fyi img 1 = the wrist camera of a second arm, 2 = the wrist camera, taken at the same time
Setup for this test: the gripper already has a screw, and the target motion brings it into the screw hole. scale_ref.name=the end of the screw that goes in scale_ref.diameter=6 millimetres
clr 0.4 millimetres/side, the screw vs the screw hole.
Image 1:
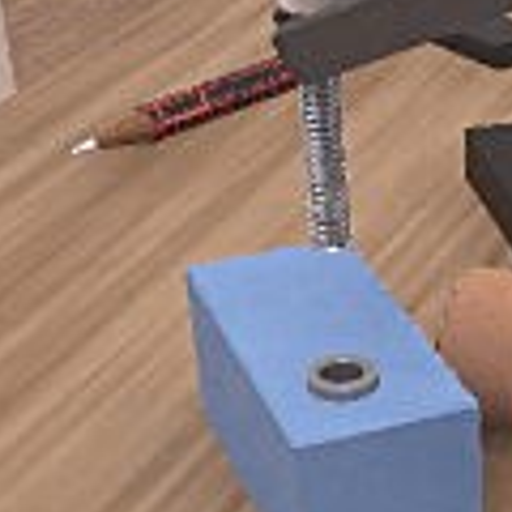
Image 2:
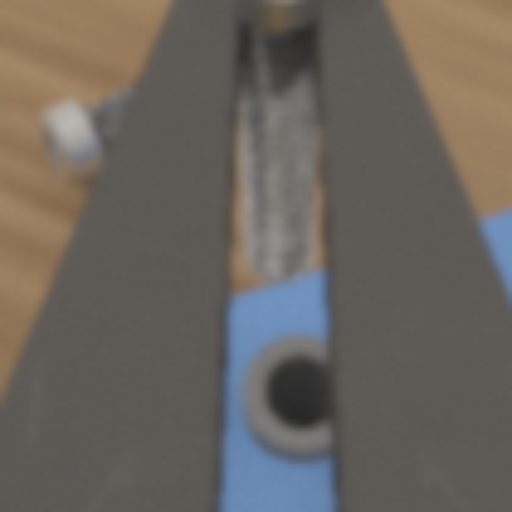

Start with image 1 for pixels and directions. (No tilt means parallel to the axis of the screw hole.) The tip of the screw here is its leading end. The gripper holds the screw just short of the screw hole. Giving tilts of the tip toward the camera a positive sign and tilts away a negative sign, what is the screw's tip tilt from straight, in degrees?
-3.0°
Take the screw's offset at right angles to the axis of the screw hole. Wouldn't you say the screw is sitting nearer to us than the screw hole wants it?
Yes
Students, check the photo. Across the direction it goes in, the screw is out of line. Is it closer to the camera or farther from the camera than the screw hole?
Closer
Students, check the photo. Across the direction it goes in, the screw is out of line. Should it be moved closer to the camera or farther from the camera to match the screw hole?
Farther
